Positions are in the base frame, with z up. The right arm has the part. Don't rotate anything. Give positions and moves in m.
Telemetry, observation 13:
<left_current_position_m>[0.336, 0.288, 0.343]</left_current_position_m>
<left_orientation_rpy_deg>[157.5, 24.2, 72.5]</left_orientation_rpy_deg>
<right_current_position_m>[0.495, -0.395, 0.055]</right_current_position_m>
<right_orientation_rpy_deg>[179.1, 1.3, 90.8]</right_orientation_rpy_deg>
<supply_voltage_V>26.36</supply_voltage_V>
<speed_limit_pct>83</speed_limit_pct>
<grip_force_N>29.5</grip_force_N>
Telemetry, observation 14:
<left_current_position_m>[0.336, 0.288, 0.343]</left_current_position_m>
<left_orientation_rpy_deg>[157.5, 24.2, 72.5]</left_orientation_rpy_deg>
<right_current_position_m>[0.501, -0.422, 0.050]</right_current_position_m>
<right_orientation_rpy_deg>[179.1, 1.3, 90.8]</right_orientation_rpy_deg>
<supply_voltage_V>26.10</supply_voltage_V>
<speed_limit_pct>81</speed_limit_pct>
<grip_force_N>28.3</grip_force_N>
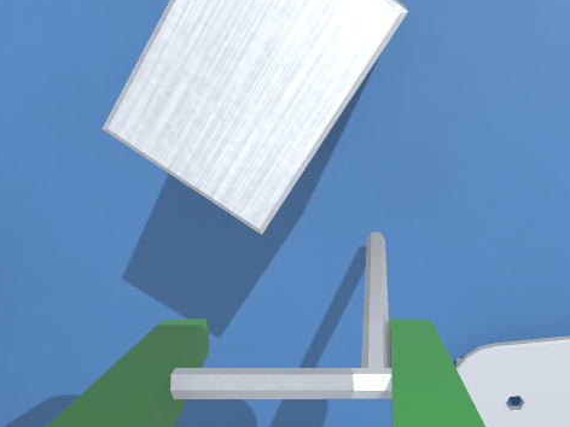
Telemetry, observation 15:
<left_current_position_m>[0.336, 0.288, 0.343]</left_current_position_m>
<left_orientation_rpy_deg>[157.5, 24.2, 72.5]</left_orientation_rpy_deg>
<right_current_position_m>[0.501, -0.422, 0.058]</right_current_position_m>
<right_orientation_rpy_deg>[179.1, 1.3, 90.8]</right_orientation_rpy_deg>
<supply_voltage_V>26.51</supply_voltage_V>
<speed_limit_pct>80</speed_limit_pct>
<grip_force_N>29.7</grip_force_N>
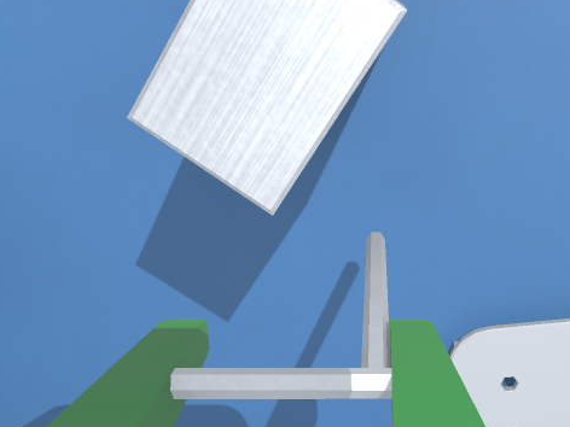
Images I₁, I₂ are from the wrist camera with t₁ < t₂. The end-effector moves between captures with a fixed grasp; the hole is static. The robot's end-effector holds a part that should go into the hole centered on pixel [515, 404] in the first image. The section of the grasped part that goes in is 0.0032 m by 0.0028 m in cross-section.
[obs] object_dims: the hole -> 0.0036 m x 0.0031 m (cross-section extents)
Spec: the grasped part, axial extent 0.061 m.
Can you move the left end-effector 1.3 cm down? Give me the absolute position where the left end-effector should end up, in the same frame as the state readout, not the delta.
[0.336, 0.288, 0.330]
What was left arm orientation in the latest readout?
[157.5, 24.2, 72.5]
